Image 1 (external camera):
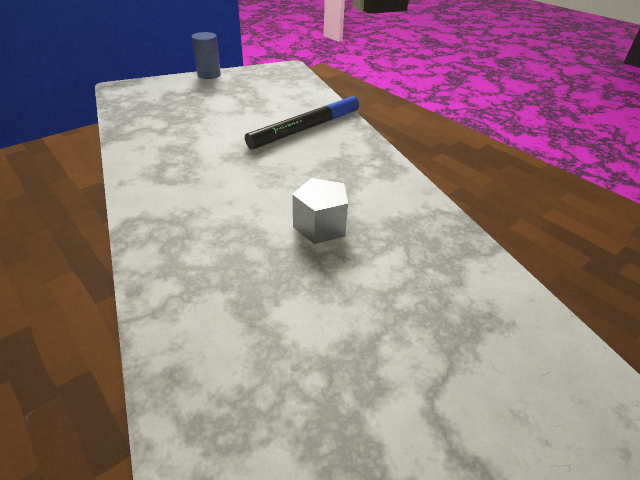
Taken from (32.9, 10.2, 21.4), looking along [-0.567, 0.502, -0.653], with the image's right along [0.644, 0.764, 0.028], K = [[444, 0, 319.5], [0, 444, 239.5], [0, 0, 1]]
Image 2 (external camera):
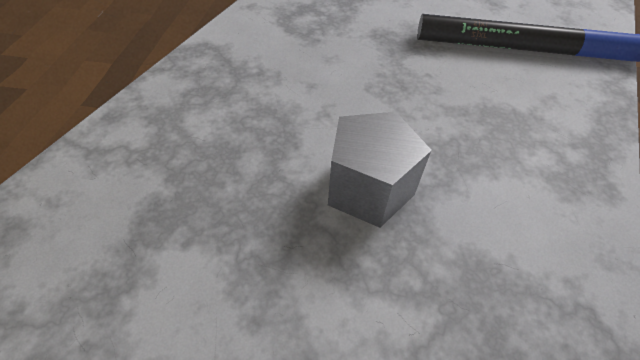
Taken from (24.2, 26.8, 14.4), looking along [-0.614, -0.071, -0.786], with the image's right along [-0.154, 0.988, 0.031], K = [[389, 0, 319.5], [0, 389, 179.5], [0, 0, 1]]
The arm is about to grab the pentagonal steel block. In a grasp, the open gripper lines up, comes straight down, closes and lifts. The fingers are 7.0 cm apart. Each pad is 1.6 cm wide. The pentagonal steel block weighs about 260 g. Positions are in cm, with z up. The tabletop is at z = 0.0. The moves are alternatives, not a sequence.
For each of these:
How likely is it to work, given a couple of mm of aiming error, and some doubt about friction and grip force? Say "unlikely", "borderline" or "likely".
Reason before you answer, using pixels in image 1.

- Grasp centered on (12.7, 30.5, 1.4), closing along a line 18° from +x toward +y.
Open fingertips: (307, 182) and (385, 211)
Their height above the table: 1.4 cm
Way in: clear.
The fingers overlap it by 1.7 cm from their tips.
They only catch its edge, so the first finger pushes it aside.
Answer: unlikely

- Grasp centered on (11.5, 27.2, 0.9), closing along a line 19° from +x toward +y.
Open fingertips: (265, 195) and (342, 225)
Their height above the table: 0.9 cm
Way in: a finger hits the pentagonal steel block at (348, 203).
Answer: unlikely
